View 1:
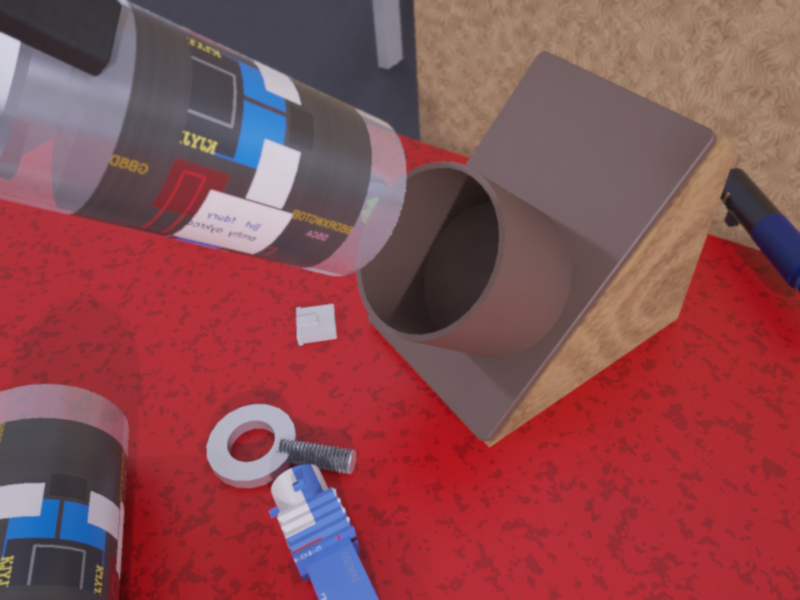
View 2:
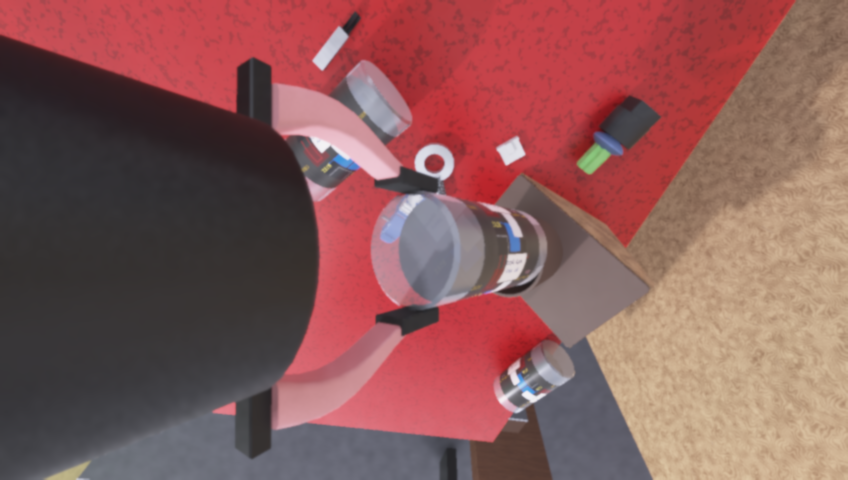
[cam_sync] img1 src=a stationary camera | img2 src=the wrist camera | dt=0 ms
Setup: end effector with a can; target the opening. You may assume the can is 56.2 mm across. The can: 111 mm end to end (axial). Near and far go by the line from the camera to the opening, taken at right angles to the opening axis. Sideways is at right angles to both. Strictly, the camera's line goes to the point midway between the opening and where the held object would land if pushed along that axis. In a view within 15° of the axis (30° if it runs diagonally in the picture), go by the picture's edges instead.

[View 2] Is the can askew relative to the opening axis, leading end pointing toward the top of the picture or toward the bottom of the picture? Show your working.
Leading end at (509, 247)
50 mm back along its center line: (475, 248)
If it were straight, that would be at (475, 258)
The difference has a component of 9.3 px toward the top of the picture
At about 1.62 px/mm, that's 9.3 / 1.62 = 5.7 mm
Its tail end leans asin(5.7 / 50) = 7° that way, so its leading end points toward the bottom of the picture
Answer: down
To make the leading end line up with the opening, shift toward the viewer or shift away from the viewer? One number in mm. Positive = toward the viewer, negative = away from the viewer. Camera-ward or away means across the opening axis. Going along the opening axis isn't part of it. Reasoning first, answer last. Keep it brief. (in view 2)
View 2: leading end at (509, 247), opening at (503, 258)
View 1: leading end at (353, 198), opening at (424, 250)
Let g be the gap along the axis, d the offset away from view 2's camera, and s the offset downward in view 2
s ≈ -6.8 mm
In view 2 it looks -7.1 mm out along the axis: 0.46 g + 0.89 d + 0.02 s = -7.1
In view 1 it looks 29.7 mm out along the axis: 0.64 g - 0.58 d - 0.5 s = 29.7
Solving: g = 23.2 mm, d = -19.8 mm
Answer: -19.8
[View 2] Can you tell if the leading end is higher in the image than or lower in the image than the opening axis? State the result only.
higher
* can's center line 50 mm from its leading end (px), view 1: (225, 154)
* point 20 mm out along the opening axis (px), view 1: (388, 235)
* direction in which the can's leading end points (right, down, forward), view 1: [0.71, 0.16, 0.68]
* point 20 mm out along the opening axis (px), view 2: (492, 262)
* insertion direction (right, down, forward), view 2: [0.63, -0.11, 0.77]
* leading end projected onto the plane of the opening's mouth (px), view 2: (522, 243)
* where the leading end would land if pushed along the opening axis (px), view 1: (395, 216)
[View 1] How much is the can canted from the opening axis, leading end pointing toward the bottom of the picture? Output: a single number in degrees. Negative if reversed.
-4
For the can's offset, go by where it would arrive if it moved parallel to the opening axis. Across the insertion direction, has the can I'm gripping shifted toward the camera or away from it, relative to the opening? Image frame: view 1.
It has shifted away from the camera.
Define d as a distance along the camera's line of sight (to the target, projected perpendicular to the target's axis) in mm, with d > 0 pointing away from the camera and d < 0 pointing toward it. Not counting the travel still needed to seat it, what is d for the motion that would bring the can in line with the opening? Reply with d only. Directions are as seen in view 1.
-19.5
